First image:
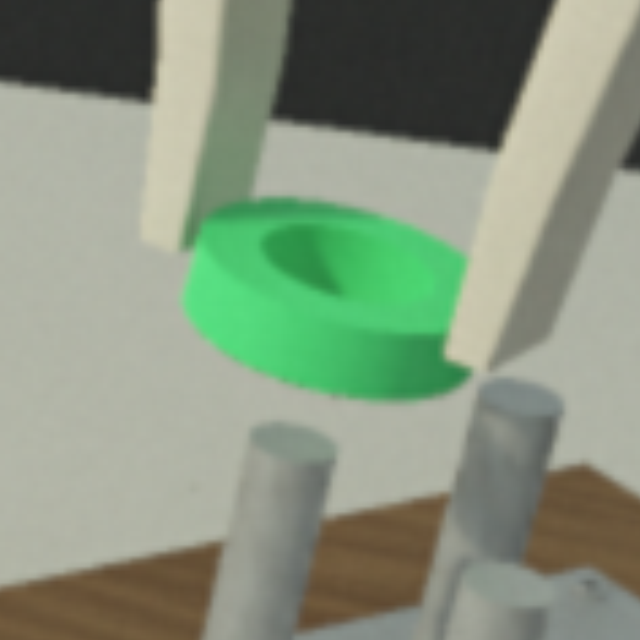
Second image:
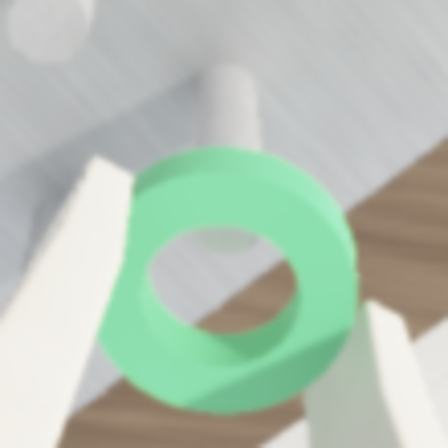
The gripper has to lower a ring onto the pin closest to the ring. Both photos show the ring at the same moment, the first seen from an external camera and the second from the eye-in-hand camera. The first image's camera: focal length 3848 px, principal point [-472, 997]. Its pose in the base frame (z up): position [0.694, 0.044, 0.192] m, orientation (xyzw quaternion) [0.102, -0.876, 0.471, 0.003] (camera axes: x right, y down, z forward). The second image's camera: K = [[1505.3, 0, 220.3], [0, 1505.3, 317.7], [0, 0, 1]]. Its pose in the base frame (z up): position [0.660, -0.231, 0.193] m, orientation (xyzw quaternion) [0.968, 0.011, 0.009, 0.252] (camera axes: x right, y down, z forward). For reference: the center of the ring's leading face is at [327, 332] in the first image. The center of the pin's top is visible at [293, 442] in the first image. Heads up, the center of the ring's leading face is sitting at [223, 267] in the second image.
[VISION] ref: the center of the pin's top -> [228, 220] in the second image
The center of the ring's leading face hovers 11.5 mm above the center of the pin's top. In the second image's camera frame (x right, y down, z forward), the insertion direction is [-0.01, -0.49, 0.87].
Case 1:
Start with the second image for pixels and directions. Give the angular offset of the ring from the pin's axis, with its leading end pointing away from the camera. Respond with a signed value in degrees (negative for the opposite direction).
1
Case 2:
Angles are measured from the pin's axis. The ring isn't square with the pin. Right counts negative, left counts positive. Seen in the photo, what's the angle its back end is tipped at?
3°
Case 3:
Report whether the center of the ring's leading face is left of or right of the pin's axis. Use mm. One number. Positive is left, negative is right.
1
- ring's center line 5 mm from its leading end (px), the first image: [341, 284]
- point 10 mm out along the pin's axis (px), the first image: [316, 346]
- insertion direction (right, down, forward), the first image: [-0.10, 0.82, 0.56]
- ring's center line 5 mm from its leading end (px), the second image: [221, 288]
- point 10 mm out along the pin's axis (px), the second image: [230, 259]
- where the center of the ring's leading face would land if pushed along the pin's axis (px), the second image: [222, 221]
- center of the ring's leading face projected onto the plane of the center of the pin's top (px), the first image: [301, 443]
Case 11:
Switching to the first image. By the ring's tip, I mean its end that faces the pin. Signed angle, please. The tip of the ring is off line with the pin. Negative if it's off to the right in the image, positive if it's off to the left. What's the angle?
3°
